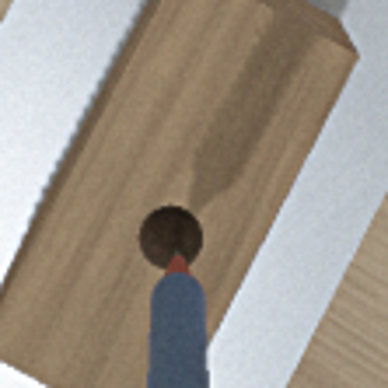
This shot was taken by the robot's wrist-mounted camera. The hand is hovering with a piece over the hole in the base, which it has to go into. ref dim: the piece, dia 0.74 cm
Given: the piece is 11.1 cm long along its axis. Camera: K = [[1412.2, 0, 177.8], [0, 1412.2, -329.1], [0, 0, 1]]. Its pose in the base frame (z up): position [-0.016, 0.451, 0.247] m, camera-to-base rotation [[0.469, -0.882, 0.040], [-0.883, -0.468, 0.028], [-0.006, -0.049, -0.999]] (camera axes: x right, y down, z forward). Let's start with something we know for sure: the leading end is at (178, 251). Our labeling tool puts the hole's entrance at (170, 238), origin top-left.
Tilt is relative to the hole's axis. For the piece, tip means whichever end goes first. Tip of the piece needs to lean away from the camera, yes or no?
Yes

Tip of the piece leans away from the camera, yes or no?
No

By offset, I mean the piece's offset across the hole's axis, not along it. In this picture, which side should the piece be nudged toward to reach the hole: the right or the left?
It should be nudged toward the left.

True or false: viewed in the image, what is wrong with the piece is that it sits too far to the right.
True

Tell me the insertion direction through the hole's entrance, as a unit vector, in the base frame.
[0.00, 0.00, -1.00]

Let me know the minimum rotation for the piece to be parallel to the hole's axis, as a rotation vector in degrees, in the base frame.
[-2, 2, 0]

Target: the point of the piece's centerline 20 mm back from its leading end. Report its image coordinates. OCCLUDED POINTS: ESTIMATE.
(178, 314)

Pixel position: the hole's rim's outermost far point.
(170, 270)

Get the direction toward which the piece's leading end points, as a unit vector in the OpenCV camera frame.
[0.00, 0.00, 1.00]

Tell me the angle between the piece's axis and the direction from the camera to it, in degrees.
22°

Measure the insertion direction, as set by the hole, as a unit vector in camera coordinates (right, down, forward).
[0.01, 0.05, 1.00]

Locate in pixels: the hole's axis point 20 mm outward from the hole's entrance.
(169, 290)

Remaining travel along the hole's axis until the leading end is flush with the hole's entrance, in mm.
5.1 mm

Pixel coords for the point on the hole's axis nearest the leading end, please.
(170, 250)

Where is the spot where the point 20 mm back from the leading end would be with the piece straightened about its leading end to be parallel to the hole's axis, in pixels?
(177, 306)

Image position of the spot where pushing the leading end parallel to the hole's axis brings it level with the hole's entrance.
(178, 239)
